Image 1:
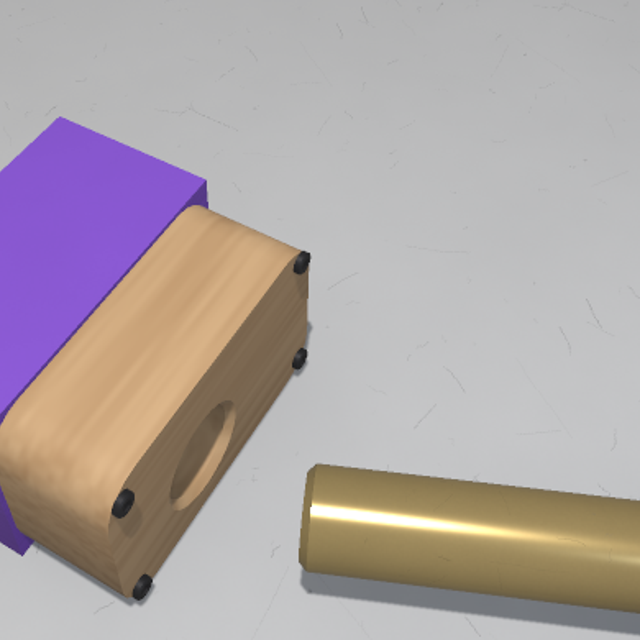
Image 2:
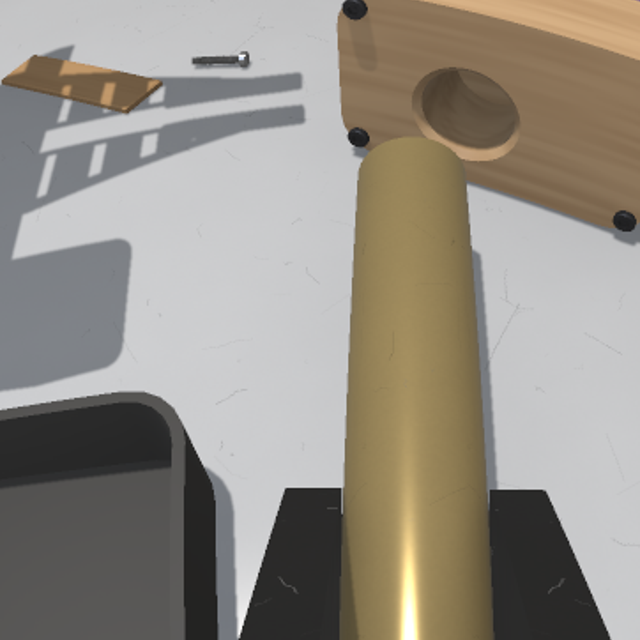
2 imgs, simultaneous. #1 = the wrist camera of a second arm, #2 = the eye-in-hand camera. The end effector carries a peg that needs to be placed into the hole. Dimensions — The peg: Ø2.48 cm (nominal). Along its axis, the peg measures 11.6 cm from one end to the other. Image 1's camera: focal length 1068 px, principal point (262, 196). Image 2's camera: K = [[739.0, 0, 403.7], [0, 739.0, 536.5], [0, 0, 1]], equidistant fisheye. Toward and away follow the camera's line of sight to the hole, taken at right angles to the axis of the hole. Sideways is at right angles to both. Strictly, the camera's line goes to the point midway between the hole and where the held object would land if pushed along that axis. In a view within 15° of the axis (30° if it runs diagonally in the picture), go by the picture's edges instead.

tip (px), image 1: (303, 516)
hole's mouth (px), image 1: (203, 455)
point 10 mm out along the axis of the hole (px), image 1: (237, 473)
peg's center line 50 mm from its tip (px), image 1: (518, 541)
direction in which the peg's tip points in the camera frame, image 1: [-0.99, -0.09, 0.10]
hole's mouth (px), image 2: (465, 115)
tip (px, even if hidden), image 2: (411, 172)
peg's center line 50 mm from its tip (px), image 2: (413, 341)
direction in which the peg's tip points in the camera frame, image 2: [0.00, -0.93, 0.36]
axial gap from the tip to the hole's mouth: 3.0 cm
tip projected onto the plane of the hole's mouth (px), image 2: (456, 107)
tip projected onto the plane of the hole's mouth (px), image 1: (198, 458)
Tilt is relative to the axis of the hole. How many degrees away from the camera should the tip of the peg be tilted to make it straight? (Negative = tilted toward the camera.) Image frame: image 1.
10°
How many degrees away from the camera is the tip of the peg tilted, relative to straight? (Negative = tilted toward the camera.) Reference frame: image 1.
-10°
